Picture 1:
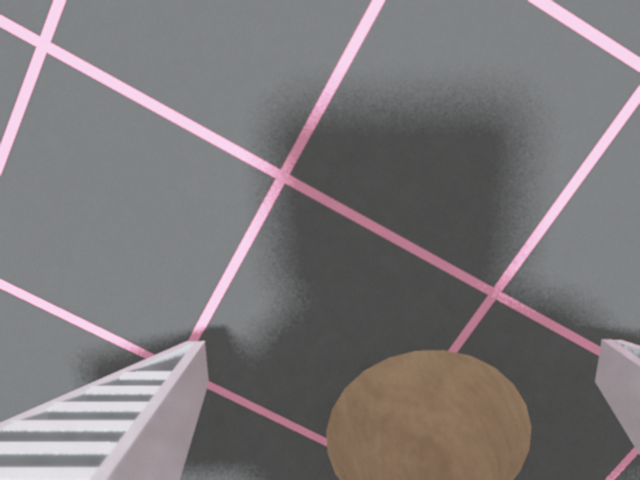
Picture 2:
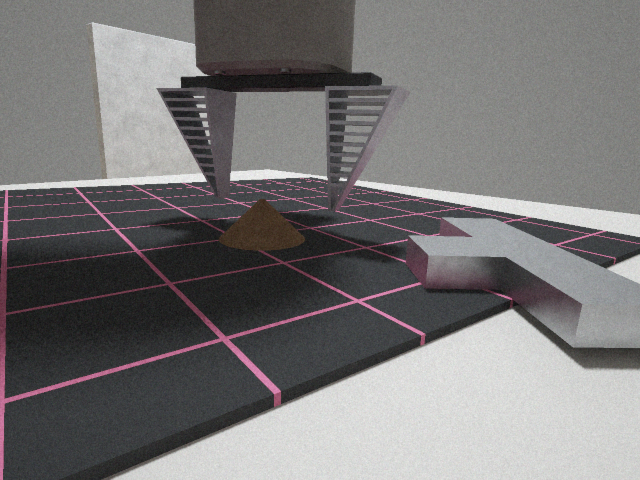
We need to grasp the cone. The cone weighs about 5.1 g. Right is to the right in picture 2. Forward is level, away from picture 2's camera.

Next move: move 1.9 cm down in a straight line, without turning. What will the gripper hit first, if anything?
The table
